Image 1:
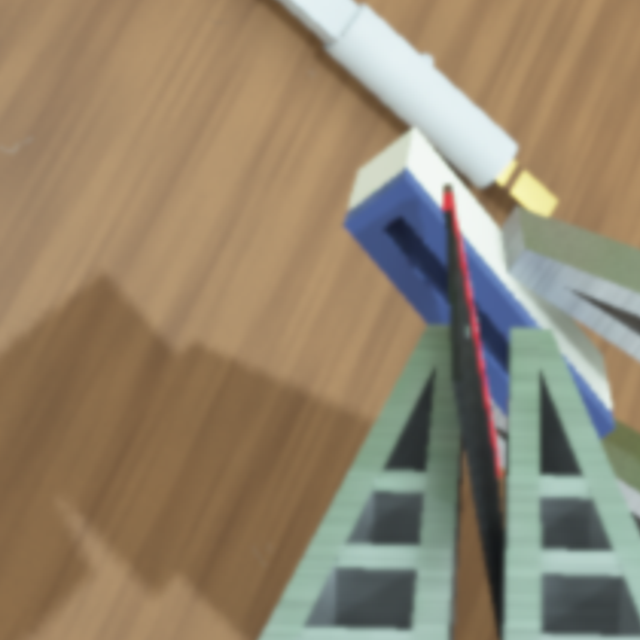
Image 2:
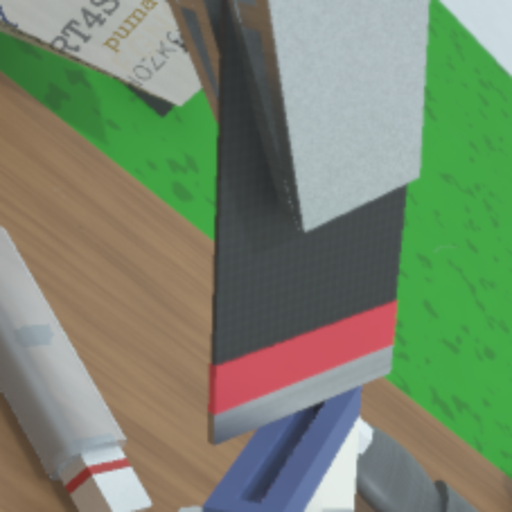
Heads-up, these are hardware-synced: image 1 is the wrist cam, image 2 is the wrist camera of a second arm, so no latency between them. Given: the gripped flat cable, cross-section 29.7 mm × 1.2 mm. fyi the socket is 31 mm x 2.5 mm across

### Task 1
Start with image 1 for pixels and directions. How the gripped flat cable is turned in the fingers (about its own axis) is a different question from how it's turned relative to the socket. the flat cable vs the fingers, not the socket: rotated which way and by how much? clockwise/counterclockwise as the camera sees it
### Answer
counterclockwise, 11.1°
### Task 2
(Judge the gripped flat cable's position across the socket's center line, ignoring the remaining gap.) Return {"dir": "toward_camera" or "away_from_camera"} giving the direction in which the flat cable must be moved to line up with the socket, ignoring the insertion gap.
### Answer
{"dir": "away_from_camera"}
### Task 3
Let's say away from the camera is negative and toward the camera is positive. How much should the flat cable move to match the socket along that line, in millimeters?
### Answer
-3 mm
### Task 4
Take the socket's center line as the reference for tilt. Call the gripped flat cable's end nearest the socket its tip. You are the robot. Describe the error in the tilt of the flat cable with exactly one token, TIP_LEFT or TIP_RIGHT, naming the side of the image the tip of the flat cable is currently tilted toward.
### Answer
TIP_LEFT
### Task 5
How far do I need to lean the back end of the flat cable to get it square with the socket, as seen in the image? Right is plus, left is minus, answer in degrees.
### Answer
-2.2°
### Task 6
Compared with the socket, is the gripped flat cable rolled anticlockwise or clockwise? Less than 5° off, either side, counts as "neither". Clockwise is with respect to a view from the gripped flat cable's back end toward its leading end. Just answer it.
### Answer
Clockwise
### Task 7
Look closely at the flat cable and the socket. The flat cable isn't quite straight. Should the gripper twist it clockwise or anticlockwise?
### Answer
anticlockwise
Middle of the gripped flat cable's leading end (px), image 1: (470, 314)
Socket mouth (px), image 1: (481, 329)
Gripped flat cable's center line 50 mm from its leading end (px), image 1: (485, 517)
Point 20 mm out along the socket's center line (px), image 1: (479, 396)
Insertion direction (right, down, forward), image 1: [-0.03, -0.27, 0.96]
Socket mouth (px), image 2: (289, 438)
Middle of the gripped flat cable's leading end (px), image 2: (303, 405)
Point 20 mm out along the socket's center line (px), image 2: (295, 281)
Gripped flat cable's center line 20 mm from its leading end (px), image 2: (314, 250)
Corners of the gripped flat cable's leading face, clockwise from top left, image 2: (207, 441), (383, 369), (389, 372), (214, 445)
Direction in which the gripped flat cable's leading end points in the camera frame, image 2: [-0.05, 0.88, 0.47]
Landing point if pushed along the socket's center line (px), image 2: (302, 428)
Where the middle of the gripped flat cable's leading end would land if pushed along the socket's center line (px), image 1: (470, 305)
